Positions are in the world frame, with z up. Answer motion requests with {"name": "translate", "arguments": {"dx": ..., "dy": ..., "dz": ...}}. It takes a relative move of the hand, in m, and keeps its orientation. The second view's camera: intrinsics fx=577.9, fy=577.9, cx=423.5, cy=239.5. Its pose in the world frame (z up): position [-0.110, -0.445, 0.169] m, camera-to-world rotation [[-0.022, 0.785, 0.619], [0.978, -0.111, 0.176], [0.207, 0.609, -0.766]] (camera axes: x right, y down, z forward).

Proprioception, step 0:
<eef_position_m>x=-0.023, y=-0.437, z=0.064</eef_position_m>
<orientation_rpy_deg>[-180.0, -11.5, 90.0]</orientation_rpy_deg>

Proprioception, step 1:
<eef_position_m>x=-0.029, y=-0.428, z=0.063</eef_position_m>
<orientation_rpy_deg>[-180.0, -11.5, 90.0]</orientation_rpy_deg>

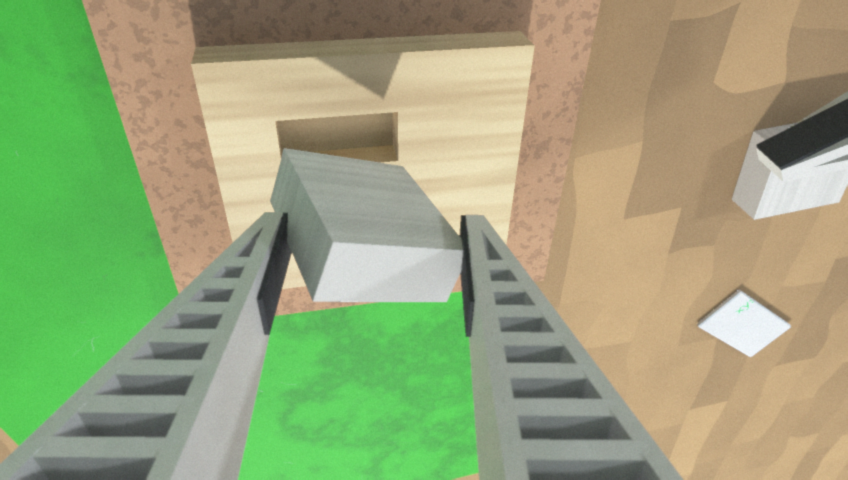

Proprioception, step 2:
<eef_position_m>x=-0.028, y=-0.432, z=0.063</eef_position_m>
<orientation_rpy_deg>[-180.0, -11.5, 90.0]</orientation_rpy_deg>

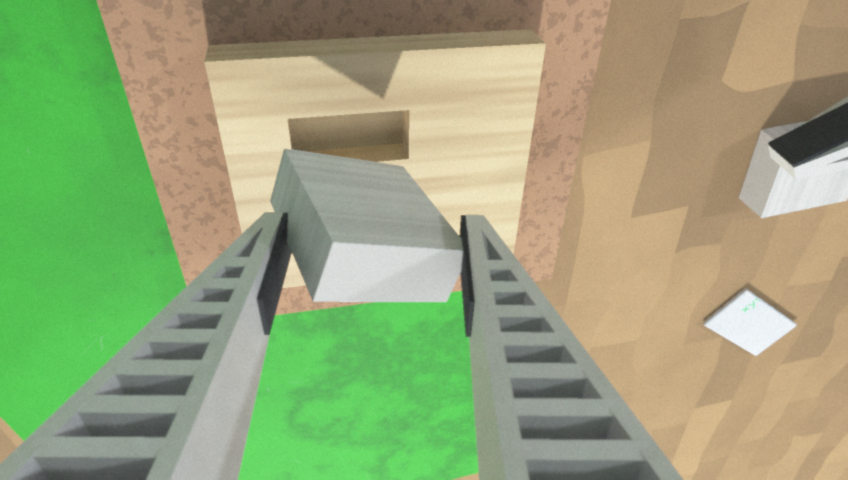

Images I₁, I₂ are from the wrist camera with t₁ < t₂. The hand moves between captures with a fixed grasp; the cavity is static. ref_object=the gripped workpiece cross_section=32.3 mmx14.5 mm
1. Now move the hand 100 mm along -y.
{"name": "translate", "arguments": {"dx": 0.000, "dy": -0.100, "dz": 0.000}}
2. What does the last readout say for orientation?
[-180.0, -11.5, 90.0]
